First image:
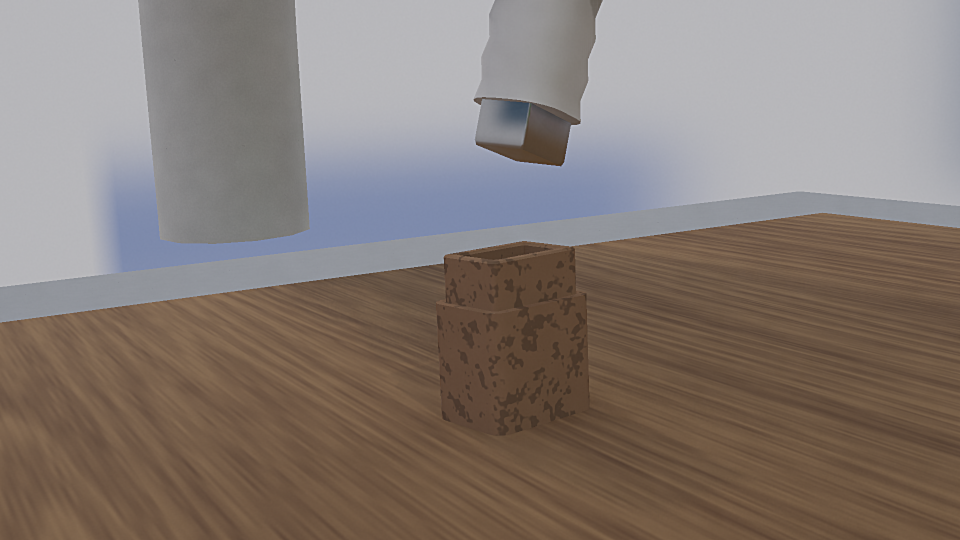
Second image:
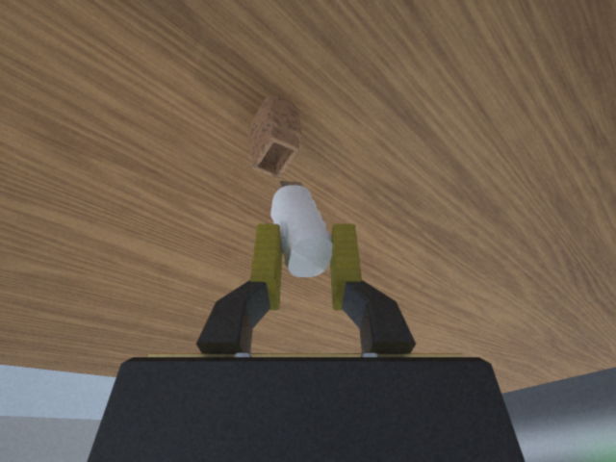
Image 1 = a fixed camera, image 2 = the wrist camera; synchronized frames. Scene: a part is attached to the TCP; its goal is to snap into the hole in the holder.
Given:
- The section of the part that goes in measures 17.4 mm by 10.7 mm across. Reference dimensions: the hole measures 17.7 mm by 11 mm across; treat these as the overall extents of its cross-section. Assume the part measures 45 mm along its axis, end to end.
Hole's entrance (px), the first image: [509, 250]
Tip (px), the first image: [519, 155]
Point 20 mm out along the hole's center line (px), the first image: [505, 150]
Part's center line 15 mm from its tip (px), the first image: [533, 78]
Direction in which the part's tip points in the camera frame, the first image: [-0.18, 0.98, -0.02]
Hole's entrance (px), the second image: [275, 159]
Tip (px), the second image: [287, 196]
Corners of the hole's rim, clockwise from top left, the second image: [273, 142], [293, 151], [276, 175], [257, 167]
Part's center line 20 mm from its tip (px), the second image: [296, 220]
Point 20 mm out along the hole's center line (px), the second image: [276, 188]
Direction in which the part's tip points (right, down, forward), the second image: [-0.24, -0.60, 0.76]
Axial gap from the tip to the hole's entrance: 19.4 mm
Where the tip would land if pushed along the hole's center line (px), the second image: [285, 169]
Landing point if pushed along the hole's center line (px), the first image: [523, 256]

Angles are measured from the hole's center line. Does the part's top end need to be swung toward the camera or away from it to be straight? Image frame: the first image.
The top end needs to be swung toward the camera.

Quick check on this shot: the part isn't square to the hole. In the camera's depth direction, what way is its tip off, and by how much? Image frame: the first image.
Toward the camera, 11°

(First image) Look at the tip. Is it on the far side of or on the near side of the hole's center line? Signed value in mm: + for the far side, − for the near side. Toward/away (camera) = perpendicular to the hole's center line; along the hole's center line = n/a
-7.6

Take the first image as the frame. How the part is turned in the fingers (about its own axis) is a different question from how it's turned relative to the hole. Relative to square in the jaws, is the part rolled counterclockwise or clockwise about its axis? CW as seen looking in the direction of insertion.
Clockwise

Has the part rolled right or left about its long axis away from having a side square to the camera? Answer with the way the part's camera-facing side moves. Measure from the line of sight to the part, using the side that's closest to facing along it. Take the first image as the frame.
Left

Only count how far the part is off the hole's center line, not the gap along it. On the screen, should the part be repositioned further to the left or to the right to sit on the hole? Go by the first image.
It should be repositioned further to the left.

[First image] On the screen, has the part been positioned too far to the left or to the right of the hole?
It has been positioned too far to the right.

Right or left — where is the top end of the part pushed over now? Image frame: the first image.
It is pushed over to the right.

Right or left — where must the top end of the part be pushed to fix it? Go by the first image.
It must be pushed to the left.

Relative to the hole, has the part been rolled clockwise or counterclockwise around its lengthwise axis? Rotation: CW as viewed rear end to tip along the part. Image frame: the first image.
Counterclockwise

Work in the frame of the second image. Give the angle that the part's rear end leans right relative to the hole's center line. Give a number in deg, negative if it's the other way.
9

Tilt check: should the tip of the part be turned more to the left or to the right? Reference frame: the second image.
right
